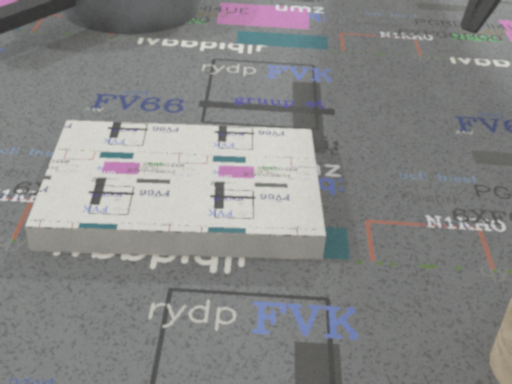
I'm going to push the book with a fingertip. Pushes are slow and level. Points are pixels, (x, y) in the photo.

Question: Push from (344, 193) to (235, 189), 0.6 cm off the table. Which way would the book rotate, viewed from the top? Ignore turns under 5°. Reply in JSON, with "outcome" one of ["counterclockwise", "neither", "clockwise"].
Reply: {"outcome": "neither"}

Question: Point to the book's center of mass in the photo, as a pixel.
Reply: (184, 184)
